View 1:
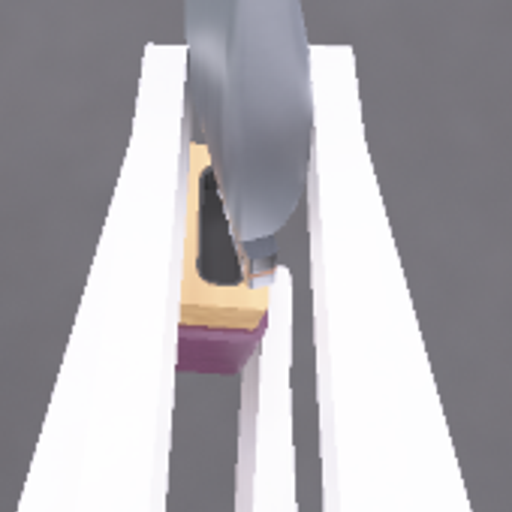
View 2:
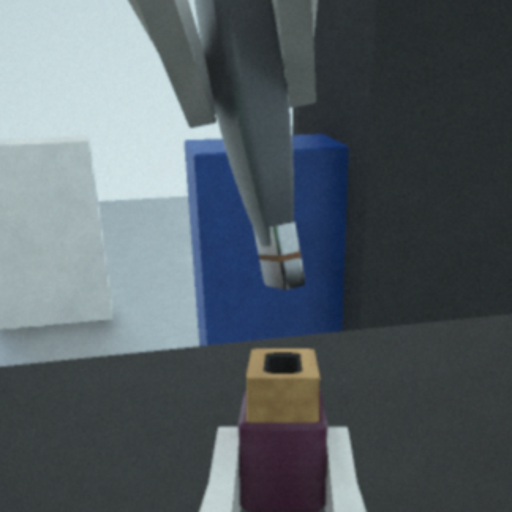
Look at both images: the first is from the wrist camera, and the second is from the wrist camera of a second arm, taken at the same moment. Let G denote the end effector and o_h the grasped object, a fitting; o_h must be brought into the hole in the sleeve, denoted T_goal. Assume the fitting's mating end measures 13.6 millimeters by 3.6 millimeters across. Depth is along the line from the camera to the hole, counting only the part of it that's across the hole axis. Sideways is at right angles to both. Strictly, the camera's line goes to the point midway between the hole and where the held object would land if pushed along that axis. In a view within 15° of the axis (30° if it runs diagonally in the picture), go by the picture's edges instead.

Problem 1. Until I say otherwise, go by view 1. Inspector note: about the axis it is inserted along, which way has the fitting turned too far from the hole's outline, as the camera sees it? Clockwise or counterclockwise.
counterclockwise
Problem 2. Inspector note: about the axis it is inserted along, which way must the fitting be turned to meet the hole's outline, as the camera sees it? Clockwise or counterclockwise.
clockwise
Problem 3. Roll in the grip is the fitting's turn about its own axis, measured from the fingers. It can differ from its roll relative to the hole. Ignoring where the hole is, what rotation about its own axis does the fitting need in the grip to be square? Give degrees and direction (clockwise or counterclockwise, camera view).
16° clockwise
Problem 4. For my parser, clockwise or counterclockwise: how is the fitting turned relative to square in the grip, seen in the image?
counterclockwise
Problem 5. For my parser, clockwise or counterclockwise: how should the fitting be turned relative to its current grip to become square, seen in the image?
clockwise
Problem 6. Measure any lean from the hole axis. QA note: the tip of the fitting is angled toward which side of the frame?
Right
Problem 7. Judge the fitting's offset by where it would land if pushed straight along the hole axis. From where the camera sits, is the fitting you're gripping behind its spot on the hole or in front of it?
In front
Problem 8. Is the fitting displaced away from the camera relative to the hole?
No
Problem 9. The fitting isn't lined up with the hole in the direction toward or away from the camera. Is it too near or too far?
Too near
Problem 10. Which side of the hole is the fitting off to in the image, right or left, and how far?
Right, 3.2 mm
